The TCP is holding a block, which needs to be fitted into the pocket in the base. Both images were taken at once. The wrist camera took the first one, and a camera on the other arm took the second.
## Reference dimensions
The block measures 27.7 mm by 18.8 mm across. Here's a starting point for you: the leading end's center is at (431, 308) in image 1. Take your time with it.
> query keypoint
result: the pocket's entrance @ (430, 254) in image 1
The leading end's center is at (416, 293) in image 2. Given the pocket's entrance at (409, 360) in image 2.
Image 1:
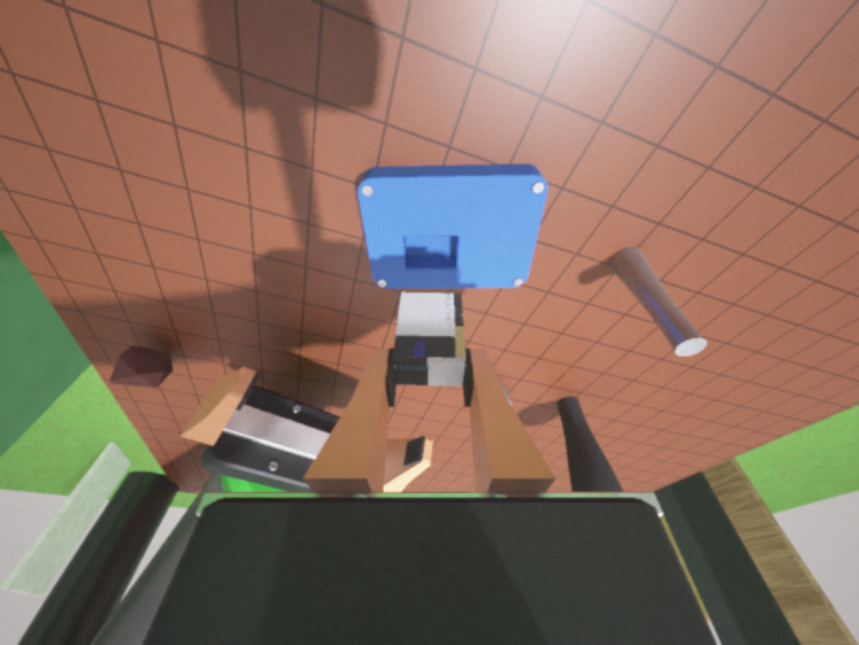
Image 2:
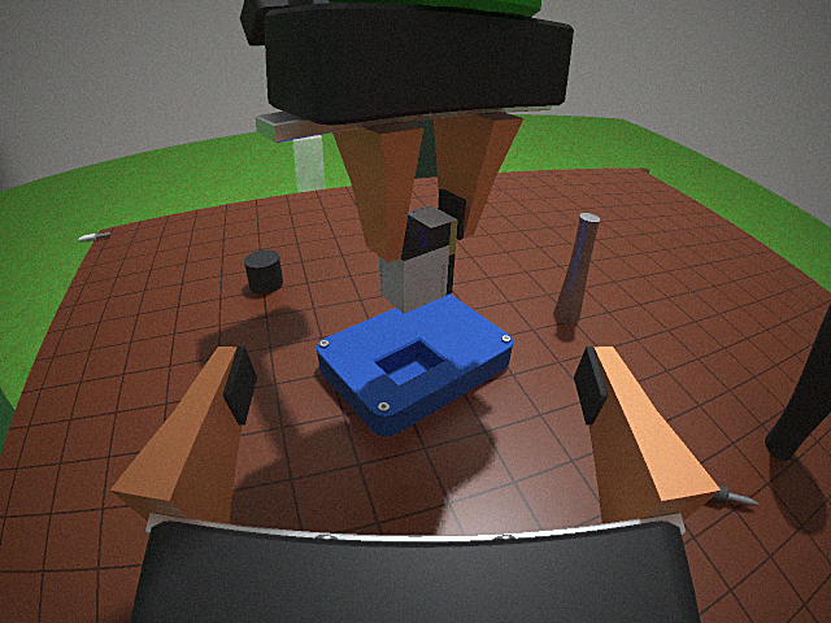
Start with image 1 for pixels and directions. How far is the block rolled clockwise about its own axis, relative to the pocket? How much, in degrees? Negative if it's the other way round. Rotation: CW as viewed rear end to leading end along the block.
1
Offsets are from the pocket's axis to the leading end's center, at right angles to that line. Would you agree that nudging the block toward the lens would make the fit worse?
No
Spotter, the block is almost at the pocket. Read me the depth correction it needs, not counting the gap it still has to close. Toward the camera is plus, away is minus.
+2.7 mm
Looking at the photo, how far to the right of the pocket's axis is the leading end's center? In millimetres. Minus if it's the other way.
1.0
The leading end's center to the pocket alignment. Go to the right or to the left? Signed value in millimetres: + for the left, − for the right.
1.0
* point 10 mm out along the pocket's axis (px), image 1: (430, 264)
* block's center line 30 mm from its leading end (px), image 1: (429, 356)
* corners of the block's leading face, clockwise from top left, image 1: (401, 292), (461, 293), (458, 322), (403, 321)
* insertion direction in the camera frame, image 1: [0.02, -0.70, 0.72]
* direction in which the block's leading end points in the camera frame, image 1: [0.03, -0.71, 0.71]
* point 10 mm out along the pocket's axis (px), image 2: (410, 345)
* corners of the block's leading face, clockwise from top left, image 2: (380, 293), (427, 275), (452, 293), (403, 314)
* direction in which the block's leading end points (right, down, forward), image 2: [-0.02, 0.80, 0.61]
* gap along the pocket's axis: 43.1 mm
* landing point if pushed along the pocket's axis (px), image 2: (414, 362)
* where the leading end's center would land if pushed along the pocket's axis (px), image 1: (432, 258)
